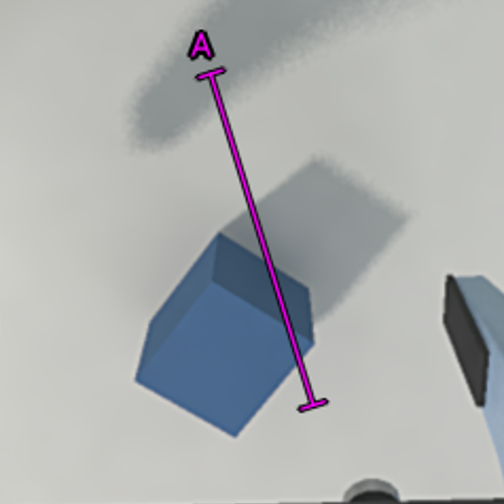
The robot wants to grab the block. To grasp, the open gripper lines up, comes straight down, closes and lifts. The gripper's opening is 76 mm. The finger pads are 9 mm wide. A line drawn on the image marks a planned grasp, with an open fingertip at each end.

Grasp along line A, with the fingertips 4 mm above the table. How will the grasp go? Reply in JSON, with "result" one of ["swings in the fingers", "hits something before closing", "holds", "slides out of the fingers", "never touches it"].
{"result": "slides out of the fingers"}
